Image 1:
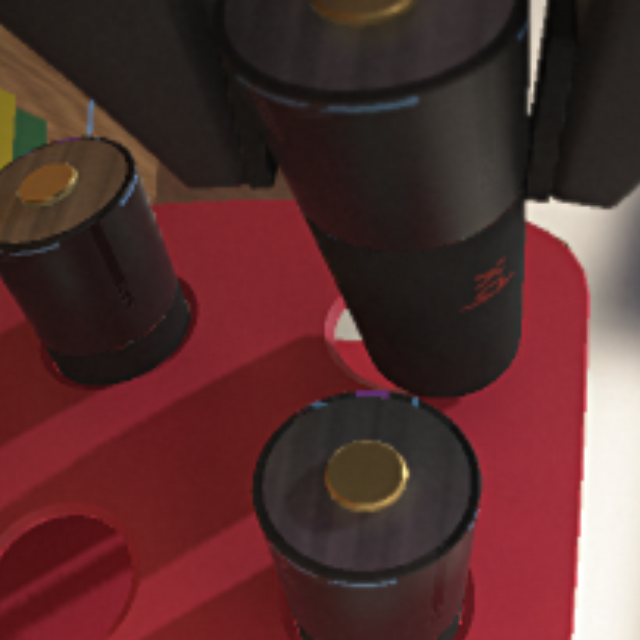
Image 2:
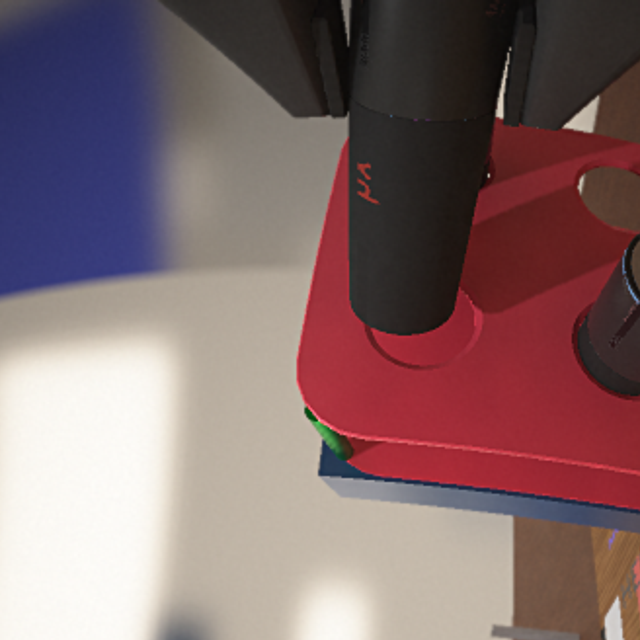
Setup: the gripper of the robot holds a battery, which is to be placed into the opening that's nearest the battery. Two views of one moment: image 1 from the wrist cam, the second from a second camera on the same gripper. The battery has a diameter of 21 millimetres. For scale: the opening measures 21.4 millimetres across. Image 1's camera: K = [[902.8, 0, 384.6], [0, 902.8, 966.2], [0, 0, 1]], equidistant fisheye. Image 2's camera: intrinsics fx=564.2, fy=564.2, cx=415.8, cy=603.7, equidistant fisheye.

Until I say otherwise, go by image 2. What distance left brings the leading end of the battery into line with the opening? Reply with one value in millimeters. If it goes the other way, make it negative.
-3.9
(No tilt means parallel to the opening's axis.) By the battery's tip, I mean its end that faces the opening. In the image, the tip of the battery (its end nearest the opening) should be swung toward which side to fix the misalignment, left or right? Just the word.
right
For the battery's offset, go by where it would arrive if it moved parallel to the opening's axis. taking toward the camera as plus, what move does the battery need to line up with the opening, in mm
+2.9 mm
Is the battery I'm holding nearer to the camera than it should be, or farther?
It's farther than it should be.
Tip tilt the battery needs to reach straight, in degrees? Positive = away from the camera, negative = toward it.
+16°
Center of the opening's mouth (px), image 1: x=411, y=328
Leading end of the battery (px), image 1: x=442, y=330
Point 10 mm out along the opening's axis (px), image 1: x=412, y=284
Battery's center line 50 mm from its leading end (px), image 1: x=401, y=135
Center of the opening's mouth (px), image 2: x=423, y=316
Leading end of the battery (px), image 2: x=402, y=298
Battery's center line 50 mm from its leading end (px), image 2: x=426, y=69
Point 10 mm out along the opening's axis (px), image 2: x=422, y=293
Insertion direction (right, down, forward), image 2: [0.02, -0.04, 1.00]
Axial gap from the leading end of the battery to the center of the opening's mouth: 3.0 mm
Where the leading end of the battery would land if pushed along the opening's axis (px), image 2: x=403, y=305
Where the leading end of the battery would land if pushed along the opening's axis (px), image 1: x=441, y=342
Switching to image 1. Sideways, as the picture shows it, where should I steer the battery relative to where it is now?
Further left
